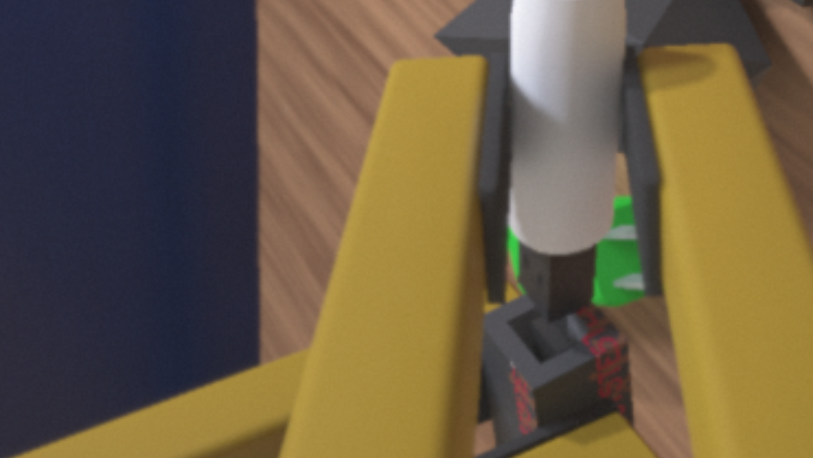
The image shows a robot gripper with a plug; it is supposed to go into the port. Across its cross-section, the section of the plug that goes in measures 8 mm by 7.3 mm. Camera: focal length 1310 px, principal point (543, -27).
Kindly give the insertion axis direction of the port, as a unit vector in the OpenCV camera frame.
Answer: [0.09, 0.86, 0.50]

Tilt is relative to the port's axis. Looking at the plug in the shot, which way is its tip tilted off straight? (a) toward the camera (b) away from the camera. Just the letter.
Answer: b

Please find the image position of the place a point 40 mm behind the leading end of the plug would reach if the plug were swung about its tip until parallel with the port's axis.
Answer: (528, 27)

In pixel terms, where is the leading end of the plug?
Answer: (557, 294)

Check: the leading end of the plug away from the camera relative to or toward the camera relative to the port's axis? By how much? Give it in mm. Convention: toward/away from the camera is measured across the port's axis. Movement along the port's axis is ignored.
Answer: Away, 2.3 mm

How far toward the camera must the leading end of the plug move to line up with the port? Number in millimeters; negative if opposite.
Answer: 2.3

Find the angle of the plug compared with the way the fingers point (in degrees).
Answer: 77°

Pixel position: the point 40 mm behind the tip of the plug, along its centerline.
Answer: (568, 30)

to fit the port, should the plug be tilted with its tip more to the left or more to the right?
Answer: right

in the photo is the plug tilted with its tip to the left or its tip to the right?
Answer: left

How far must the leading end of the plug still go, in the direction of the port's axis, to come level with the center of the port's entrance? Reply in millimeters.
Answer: 3.3 mm

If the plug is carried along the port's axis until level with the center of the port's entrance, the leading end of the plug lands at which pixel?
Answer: (560, 313)

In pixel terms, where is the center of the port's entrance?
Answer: (550, 328)

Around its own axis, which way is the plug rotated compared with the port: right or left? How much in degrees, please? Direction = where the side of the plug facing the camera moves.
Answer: Left, 2°

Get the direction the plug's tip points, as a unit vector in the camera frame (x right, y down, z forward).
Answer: [-0.02, 0.85, 0.52]

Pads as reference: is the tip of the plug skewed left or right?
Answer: Left
